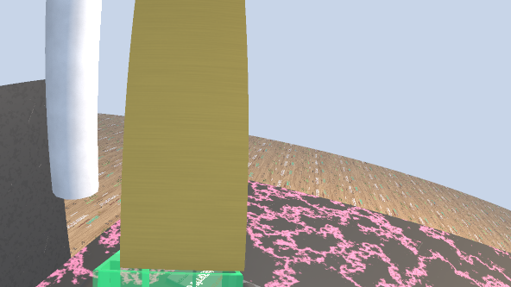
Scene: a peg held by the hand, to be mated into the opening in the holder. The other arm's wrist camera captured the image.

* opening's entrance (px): (169, 259)
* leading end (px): (181, 259)
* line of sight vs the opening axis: 79.8°

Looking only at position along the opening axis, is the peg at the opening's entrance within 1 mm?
yes
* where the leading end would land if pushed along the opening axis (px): (181, 260)

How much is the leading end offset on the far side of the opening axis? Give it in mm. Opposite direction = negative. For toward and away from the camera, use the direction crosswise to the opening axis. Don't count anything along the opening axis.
0.2

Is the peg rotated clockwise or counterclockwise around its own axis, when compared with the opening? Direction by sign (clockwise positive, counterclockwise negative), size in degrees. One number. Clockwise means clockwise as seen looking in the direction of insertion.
0.0

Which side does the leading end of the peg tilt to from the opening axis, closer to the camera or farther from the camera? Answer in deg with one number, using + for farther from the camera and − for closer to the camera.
0.1

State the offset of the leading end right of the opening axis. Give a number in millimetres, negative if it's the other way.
4.6

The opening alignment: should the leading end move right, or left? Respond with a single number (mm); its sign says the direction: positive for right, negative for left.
-4.6
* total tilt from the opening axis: 0.1°
